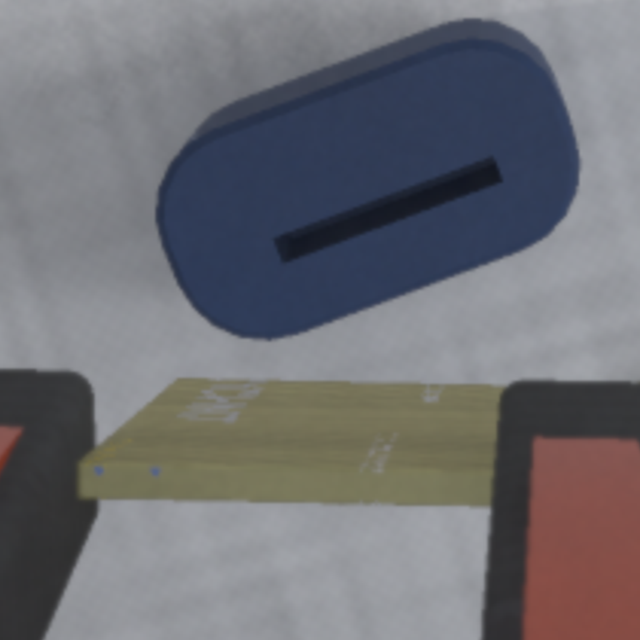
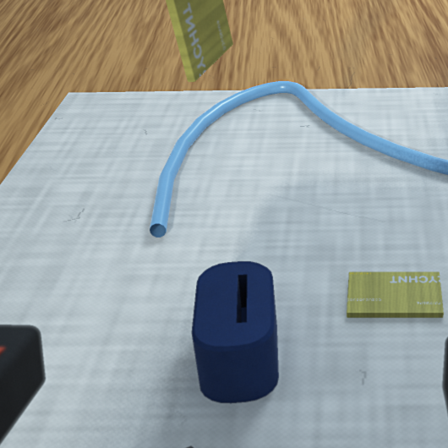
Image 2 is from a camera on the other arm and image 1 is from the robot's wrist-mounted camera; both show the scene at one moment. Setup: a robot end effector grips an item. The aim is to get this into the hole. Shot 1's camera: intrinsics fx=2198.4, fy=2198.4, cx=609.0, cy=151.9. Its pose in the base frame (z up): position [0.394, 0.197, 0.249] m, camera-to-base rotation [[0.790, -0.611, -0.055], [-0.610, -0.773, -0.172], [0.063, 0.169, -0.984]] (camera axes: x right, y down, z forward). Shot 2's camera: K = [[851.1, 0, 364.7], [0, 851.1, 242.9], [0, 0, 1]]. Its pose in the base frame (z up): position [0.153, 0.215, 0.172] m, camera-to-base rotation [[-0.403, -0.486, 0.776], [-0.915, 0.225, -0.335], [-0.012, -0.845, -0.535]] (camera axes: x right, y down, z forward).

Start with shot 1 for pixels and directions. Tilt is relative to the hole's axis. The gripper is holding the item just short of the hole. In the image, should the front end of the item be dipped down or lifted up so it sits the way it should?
up
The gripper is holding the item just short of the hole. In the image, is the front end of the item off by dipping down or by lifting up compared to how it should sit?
down
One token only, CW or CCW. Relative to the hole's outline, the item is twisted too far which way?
CW
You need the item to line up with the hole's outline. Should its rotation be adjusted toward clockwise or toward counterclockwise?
It should be adjusted toward counterclockwise.
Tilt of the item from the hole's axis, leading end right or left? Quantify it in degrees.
Right, 3°
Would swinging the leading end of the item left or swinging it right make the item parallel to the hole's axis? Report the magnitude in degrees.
Left, 3°
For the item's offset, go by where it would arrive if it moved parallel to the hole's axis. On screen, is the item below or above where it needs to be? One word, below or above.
above
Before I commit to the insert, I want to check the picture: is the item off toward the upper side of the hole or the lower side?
It's off toward the upper side in the picture.
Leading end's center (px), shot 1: (344, 395)
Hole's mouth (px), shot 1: (388, 209)
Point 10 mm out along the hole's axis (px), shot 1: (384, 229)
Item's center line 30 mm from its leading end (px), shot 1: (290, 478)
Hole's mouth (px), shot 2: (242, 297)
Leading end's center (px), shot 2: (211, 62)
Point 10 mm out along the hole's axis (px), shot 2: (239, 270)
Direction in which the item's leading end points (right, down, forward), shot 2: [0.14, 0.83, 0.54]
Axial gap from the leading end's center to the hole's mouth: 74.1 mm
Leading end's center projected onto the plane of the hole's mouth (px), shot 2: (238, 297)
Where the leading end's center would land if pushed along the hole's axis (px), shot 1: (384, 199)
